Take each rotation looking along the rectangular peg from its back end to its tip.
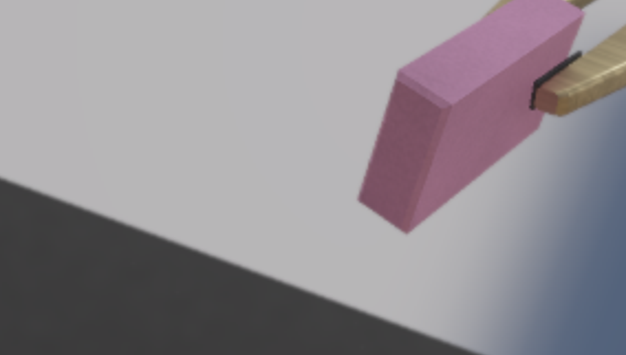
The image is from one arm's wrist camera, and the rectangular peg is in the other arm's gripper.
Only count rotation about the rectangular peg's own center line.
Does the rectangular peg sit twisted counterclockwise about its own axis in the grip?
yes
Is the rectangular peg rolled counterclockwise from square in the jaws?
yes
